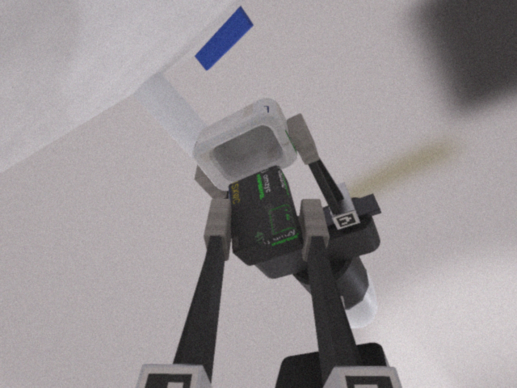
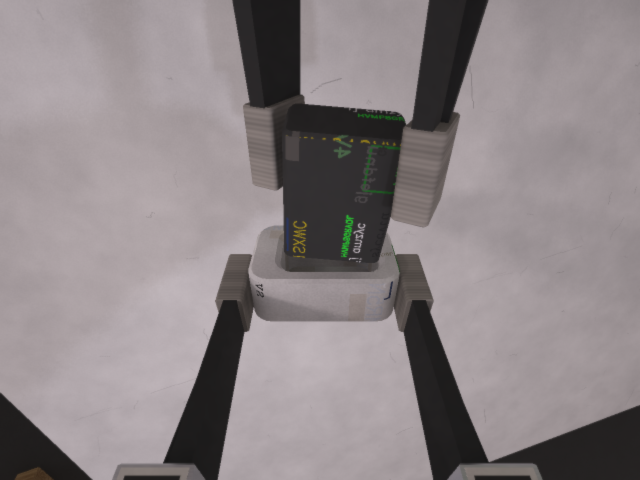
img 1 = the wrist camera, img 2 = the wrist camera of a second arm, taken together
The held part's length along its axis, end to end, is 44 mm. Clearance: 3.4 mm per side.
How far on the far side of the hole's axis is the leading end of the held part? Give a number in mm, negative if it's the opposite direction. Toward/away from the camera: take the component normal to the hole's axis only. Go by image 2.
-13.1
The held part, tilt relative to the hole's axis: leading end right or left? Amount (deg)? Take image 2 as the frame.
4 degrees left
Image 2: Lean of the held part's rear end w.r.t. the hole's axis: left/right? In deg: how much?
4 degrees right
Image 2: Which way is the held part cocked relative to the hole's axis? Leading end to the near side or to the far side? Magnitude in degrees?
9 degrees to the far side
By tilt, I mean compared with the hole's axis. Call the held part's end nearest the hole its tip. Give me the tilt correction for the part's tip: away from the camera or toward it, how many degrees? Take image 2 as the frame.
Toward the camera, 9°
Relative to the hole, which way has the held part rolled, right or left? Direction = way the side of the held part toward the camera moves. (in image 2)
left
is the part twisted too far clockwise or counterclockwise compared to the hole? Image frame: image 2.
clockwise
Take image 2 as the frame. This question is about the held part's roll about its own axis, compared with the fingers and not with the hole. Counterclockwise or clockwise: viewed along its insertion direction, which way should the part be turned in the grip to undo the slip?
It should be turned clockwise in the grip.
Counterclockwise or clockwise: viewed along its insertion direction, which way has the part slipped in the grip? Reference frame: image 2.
It has slipped counterclockwise in the grip.
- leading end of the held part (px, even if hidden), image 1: (258, 183)
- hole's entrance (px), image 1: (247, 155)
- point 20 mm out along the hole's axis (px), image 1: (246, 175)
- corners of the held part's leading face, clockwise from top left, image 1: (228, 184), (276, 164), (287, 182), (242, 200)
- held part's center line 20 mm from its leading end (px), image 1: (262, 210)
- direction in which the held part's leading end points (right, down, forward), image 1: [-0.12, -0.73, 0.67]
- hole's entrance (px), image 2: (329, 248)
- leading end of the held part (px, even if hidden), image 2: (332, 242)
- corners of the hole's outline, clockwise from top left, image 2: (284, 231), (373, 231), (382, 268), (278, 268)
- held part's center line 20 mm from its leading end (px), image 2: (337, 196)
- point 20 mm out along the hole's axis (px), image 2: (330, 205)
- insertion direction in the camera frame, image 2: [0.00, 0.82, 0.57]
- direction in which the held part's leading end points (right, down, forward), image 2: [-0.06, 0.71, 0.70]
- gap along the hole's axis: 12.4 mm
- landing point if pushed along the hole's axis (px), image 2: (331, 269)
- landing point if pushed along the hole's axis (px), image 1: (258, 170)
